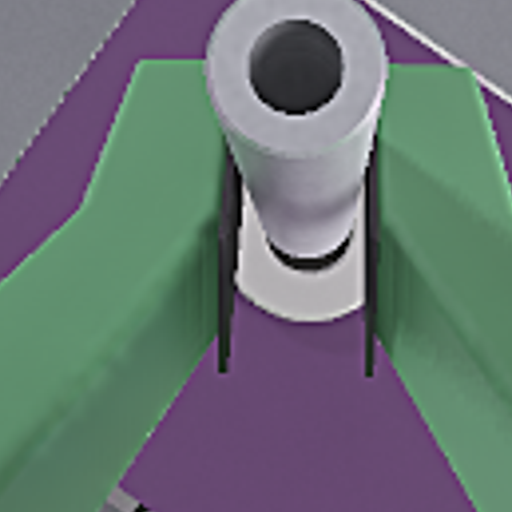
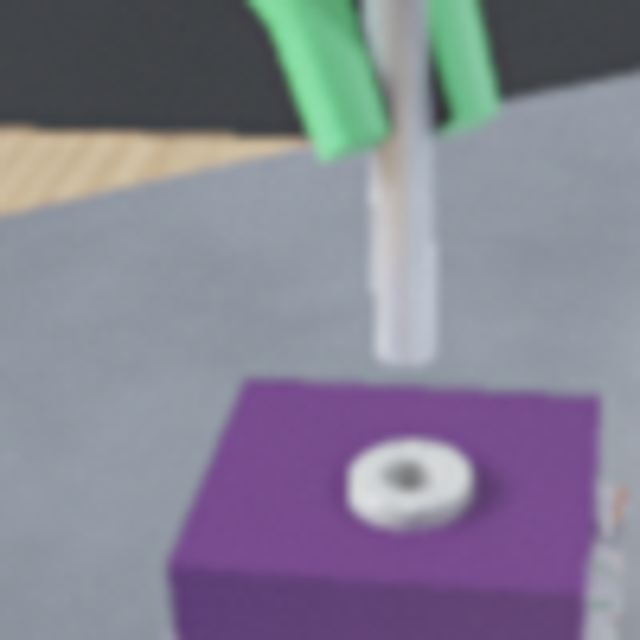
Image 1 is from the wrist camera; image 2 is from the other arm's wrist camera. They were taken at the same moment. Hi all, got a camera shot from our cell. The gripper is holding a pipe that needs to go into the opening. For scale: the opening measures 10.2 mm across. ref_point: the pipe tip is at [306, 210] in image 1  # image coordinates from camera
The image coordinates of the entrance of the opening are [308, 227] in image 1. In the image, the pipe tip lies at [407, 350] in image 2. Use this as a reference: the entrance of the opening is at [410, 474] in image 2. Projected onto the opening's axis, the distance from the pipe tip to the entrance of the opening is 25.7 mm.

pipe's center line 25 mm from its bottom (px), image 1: [305, 188]
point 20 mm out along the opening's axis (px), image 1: [307, 214]
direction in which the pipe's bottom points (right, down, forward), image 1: [0.01, 0.10, 0.99]
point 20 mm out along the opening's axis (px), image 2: [407, 379]
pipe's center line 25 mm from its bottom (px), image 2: [403, 220]
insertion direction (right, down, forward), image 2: [0.03, 0.87, 0.49]
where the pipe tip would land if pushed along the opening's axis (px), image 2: [410, 474]
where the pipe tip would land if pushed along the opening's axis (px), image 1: [308, 227]
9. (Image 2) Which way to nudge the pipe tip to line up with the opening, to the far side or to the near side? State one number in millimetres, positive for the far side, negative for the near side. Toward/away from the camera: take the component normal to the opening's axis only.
0.0
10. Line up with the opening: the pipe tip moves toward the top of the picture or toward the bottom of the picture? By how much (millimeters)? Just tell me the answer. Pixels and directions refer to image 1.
0.0 mm
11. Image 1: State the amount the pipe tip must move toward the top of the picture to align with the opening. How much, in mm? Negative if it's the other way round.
0.0
